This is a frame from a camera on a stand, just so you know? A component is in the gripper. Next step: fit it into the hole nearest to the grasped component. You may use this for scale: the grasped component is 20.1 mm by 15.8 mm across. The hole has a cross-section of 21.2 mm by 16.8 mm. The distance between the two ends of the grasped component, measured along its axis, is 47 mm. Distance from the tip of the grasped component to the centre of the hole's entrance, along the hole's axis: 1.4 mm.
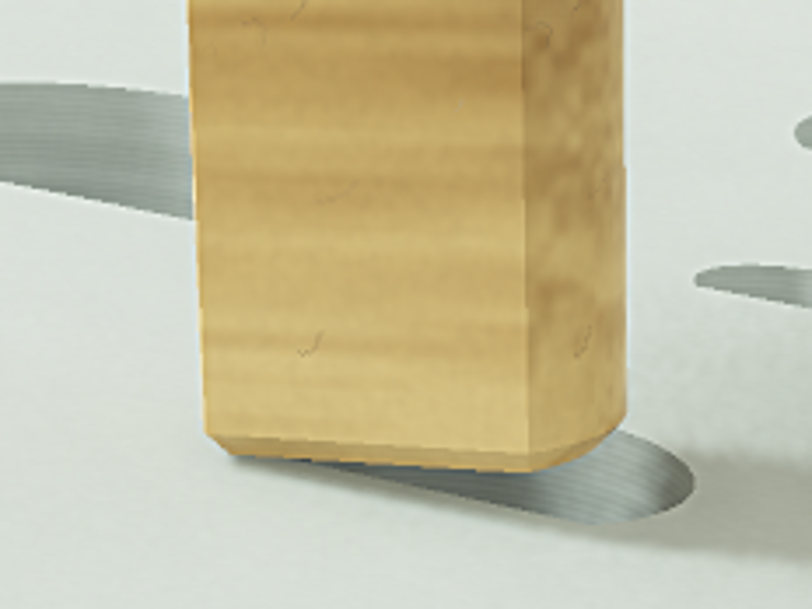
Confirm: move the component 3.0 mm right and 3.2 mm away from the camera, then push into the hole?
Not yet. Swing the component's tail end 7.7° right and 3.0° towards the camera, pivoting on its tip. Then make that move, and push it straight in.
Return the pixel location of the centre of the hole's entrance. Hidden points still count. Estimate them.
(475, 459)
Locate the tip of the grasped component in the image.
(414, 442)
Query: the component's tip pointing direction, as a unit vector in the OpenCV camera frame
[0.05, 0.93, 0.37]
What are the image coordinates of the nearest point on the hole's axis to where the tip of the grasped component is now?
(479, 430)
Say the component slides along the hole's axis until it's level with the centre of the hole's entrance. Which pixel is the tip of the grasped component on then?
(411, 471)
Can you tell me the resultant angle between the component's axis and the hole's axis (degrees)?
8.2°
